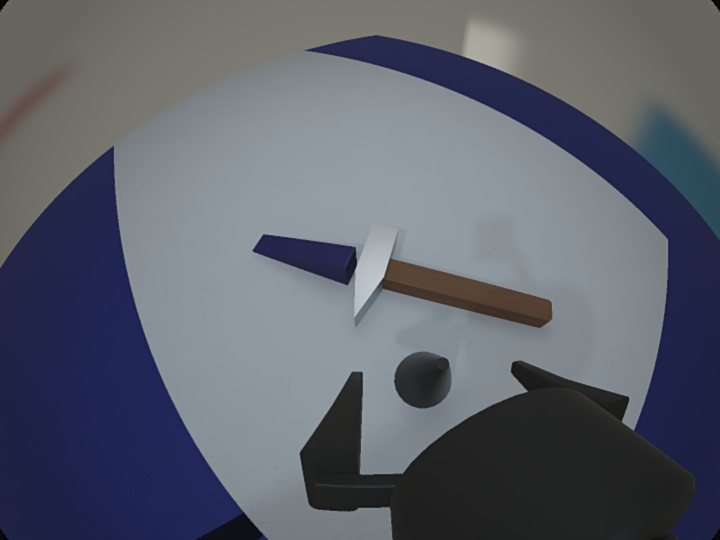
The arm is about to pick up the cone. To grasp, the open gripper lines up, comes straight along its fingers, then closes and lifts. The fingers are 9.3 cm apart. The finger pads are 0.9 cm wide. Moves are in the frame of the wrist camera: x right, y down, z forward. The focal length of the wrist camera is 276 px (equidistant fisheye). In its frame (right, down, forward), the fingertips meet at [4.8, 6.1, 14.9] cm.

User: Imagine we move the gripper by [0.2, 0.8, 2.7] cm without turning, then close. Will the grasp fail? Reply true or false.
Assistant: false
